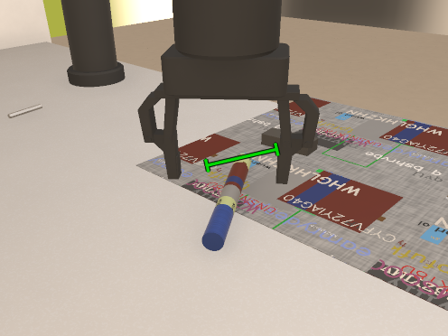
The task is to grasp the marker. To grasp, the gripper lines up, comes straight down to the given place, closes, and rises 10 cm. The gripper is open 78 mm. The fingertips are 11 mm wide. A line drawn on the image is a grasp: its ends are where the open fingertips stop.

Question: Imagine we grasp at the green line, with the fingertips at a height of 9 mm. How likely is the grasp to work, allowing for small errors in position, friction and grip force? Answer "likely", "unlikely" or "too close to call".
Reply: unlikely
